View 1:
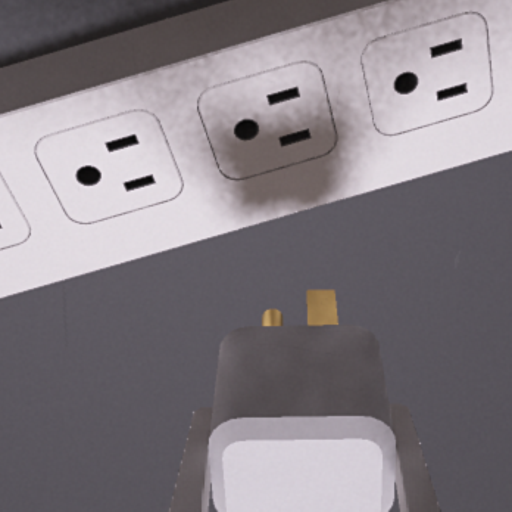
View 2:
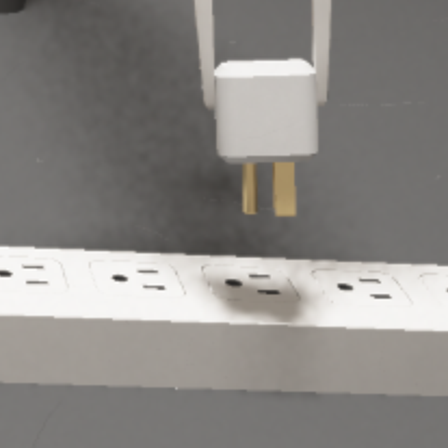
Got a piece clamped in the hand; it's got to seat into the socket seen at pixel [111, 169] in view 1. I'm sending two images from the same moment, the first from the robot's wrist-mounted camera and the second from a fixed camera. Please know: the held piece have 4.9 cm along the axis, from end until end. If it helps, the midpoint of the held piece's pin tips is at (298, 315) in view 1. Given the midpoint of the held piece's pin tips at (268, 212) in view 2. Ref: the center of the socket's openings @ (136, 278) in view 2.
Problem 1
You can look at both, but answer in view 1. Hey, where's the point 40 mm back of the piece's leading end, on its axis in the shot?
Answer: (301, 445)
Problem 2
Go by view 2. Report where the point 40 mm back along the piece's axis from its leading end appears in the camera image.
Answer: (265, 91)
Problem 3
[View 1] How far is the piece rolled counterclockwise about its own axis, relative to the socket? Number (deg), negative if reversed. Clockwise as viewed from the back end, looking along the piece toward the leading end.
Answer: -12
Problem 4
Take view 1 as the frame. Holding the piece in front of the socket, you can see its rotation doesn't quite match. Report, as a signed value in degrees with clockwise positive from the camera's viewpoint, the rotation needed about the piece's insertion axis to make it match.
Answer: -12 degrees
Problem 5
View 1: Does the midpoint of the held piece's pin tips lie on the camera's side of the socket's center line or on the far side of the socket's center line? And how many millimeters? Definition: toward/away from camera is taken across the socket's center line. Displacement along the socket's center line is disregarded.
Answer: Far side, 19.9 mm
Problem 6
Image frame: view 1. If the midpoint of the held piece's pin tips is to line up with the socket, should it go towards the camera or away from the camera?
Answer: Towards
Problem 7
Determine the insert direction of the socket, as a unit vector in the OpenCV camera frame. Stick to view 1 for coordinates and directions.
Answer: [-0.14, -0.57, 0.81]
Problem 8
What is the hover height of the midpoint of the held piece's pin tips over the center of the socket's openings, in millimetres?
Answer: 38.3 mm
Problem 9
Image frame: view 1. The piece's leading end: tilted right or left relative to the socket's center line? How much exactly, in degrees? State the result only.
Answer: Right, 9°
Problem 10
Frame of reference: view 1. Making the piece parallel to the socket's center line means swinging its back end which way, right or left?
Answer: Right
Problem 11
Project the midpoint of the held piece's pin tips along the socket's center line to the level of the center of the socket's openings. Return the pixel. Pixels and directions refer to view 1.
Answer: (273, 211)
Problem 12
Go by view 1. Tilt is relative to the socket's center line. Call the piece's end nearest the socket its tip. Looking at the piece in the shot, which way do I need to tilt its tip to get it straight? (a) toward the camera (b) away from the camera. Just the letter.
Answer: a
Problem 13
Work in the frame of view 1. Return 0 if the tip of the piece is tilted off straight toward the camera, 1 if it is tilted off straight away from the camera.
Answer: 1
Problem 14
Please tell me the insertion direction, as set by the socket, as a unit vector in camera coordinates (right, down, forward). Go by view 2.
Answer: [-0.10, 0.96, 0.27]
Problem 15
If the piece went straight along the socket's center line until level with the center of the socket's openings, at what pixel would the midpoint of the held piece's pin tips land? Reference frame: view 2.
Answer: (253, 318)
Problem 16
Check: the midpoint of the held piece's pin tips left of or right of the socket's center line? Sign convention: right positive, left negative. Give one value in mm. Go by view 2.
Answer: 41.1
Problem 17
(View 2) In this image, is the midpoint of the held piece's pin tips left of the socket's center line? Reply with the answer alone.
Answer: No
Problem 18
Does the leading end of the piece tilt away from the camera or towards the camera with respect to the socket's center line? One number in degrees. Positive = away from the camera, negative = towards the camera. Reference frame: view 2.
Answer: -10
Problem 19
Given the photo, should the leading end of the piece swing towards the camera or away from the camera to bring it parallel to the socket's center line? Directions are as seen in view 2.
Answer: Away
